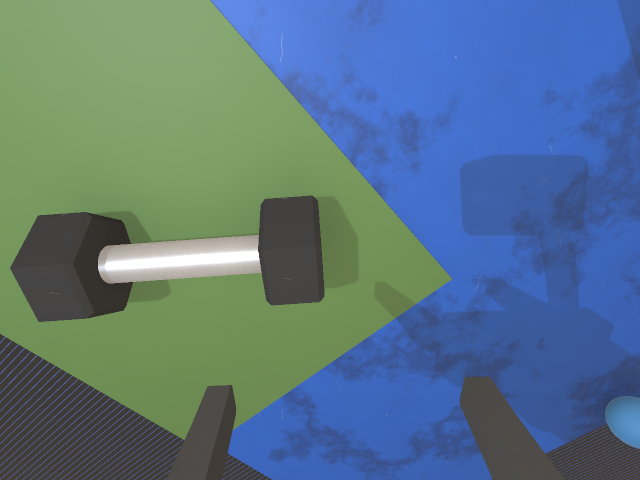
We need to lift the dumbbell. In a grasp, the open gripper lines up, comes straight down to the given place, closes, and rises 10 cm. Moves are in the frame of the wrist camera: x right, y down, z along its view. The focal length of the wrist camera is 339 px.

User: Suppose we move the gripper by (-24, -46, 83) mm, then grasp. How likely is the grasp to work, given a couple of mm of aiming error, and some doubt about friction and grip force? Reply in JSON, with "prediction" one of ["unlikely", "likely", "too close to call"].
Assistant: {"prediction": "unlikely"}

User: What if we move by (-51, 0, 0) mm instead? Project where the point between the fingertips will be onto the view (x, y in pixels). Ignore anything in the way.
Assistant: (168, 392)

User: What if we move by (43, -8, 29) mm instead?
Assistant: (458, 337)

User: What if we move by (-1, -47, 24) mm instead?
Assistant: (338, 231)

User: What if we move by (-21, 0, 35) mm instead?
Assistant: (287, 352)

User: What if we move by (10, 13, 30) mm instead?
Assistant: (368, 392)

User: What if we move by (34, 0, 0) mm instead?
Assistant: (468, 392)
